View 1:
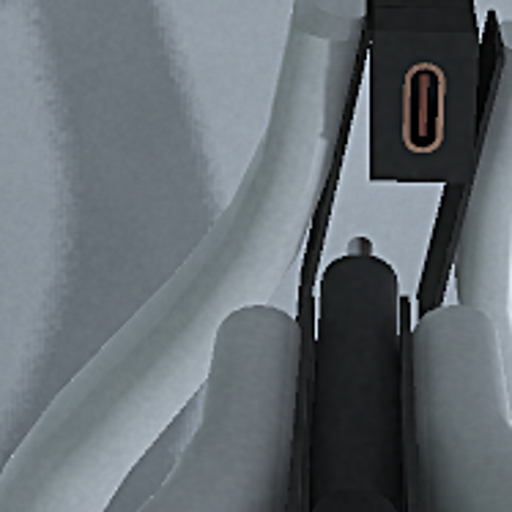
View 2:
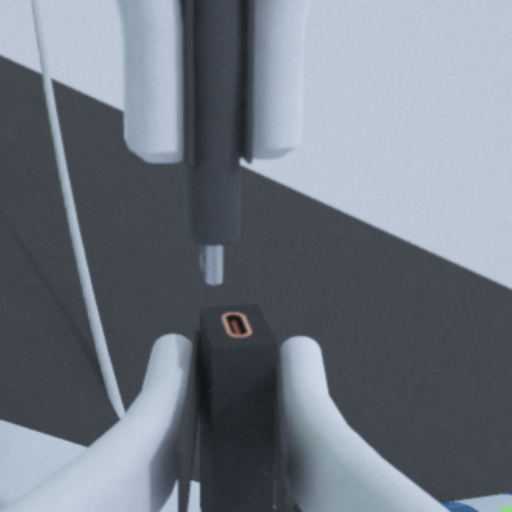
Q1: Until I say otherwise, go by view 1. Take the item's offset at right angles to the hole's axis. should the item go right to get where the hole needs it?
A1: yes

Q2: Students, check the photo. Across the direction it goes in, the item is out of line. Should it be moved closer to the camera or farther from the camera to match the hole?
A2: Closer

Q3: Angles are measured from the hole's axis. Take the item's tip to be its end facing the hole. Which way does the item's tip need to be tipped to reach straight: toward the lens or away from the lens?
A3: Away from the lens, by 3°.
